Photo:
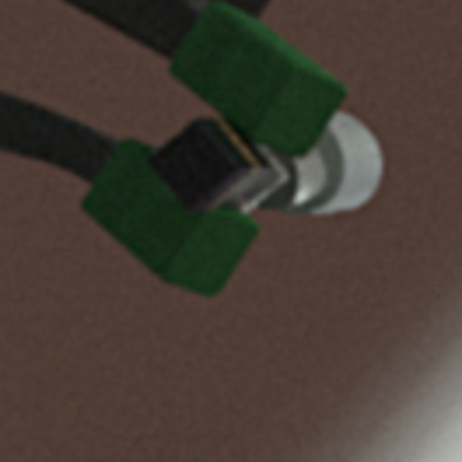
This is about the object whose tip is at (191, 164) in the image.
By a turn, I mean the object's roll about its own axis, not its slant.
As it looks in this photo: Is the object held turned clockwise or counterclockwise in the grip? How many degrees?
18° clockwise
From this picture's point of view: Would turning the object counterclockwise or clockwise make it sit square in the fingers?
counterclockwise
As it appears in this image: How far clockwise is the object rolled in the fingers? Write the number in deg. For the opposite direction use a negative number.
18
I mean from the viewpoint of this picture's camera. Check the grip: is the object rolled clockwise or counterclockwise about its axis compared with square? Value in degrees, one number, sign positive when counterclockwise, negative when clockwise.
-18
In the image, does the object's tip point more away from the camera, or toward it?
toward
